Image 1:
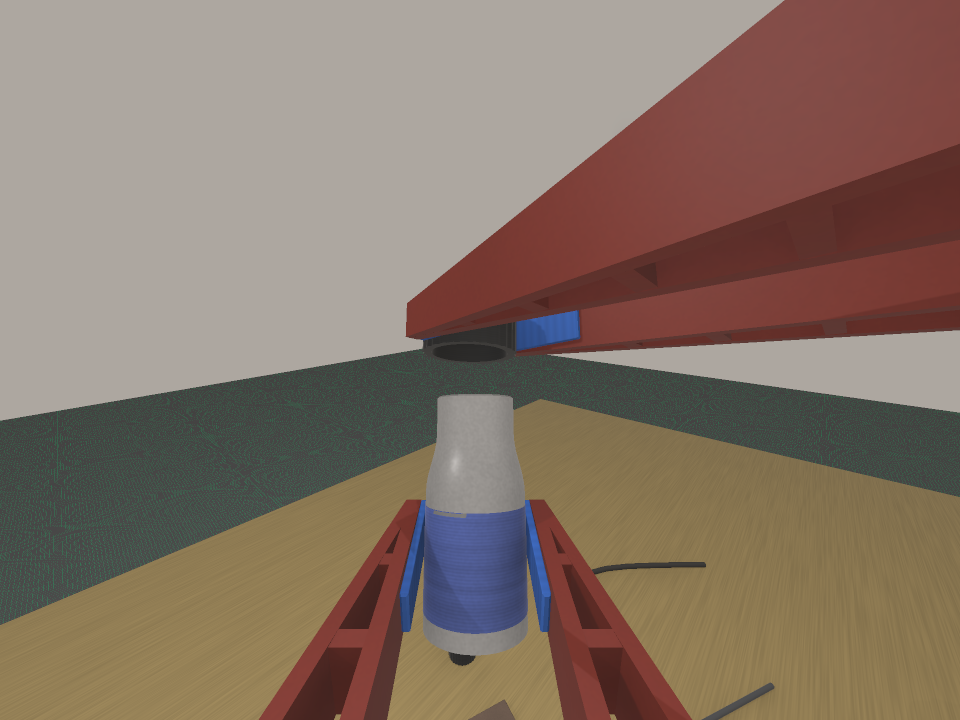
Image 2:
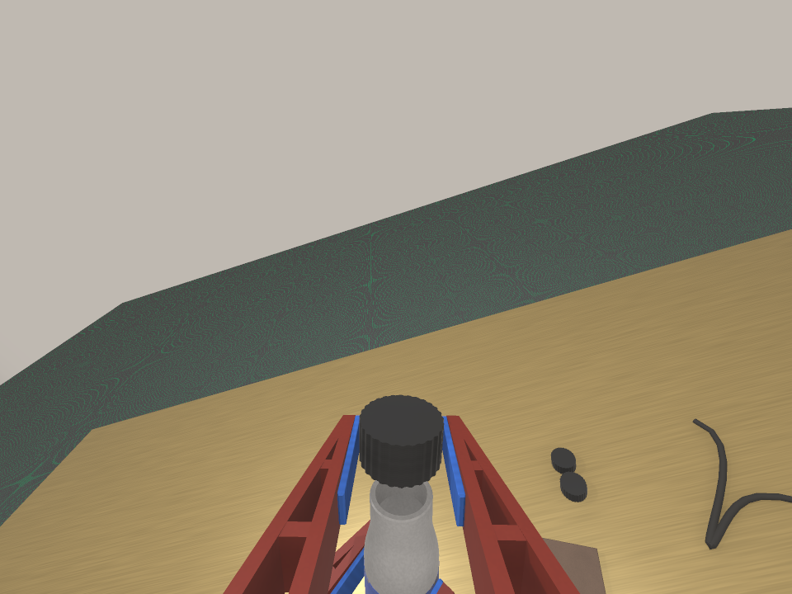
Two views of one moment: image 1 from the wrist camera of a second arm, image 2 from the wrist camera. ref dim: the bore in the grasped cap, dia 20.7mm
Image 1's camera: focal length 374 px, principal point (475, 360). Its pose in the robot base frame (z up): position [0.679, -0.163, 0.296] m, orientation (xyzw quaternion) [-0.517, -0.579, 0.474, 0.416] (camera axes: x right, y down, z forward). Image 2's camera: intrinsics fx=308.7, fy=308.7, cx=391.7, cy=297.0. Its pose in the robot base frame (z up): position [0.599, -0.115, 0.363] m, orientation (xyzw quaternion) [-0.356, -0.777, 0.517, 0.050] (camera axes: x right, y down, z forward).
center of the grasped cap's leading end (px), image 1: (469, 353)
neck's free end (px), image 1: (475, 397)
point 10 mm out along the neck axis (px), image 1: (475, 360)
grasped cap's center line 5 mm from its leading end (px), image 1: (469, 336)
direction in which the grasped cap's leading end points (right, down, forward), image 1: [-0.02, 0.98, -0.22]
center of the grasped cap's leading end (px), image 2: (400, 454)
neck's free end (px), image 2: (401, 492)
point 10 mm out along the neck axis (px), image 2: (401, 464)
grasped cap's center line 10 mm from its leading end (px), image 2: (401, 426)
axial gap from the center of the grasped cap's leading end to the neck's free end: 12.1 mm
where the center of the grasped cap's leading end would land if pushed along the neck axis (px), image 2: (400, 486)
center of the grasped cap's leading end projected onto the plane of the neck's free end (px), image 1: (469, 397)
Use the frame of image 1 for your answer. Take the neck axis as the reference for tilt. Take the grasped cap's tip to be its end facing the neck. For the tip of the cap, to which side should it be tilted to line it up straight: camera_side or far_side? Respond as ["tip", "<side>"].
["tip", "far_side"]
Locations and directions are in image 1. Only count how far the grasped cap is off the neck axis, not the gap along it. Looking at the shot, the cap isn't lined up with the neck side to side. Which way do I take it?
Right
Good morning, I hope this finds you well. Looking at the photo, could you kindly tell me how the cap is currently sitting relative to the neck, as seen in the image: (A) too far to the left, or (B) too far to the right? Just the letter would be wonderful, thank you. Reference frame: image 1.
A
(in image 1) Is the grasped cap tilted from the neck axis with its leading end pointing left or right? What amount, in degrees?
left, 1°
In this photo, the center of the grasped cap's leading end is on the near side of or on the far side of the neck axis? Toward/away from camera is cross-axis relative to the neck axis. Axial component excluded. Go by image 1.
far side
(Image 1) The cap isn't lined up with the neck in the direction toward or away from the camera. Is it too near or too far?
Too far
